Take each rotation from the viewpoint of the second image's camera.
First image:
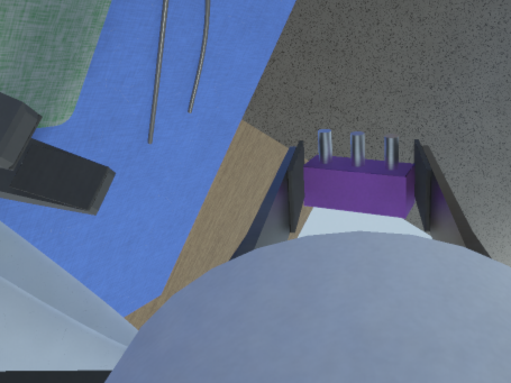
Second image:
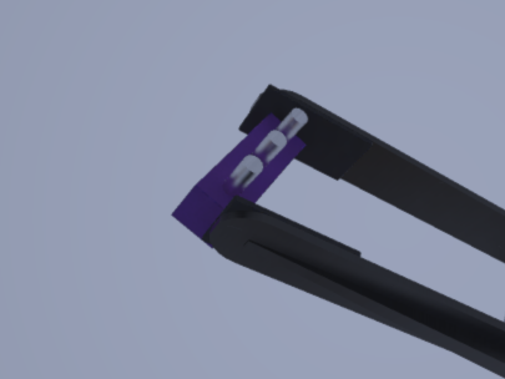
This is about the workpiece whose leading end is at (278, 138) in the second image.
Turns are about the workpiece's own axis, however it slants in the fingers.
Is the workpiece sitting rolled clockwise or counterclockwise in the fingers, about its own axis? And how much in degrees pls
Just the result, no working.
clockwise, 19°
